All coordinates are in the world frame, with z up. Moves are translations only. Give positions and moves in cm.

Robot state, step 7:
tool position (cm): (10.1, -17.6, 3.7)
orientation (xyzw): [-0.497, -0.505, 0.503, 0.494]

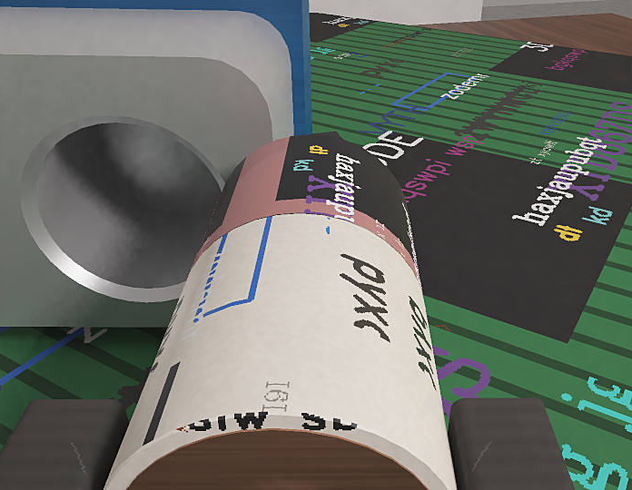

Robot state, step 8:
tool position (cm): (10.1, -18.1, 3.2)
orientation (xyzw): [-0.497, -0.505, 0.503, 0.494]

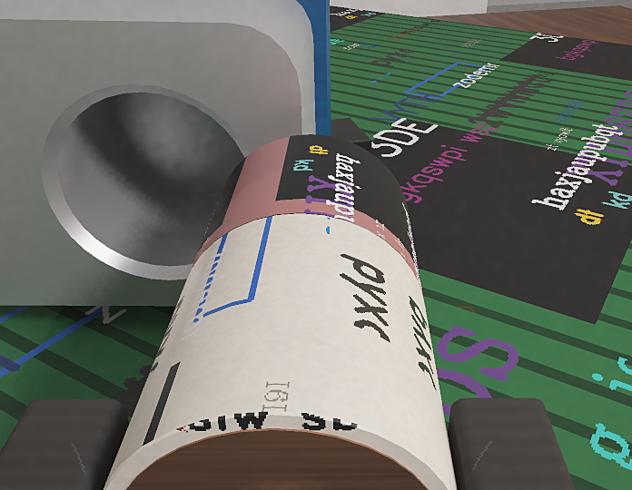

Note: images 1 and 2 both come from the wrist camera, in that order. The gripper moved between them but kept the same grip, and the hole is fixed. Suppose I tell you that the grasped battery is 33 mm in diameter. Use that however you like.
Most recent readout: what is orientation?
[-0.497, -0.505, 0.503, 0.494]

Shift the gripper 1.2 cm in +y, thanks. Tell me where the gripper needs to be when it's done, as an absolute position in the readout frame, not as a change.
(10.1, -16.9, 3.2)
